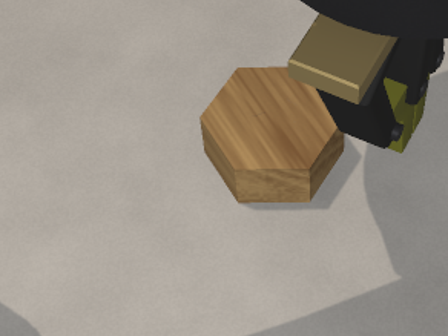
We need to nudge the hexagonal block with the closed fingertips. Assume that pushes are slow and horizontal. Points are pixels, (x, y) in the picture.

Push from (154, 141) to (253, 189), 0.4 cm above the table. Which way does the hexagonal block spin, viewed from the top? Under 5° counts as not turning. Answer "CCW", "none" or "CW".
CCW

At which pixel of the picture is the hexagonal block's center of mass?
(273, 134)
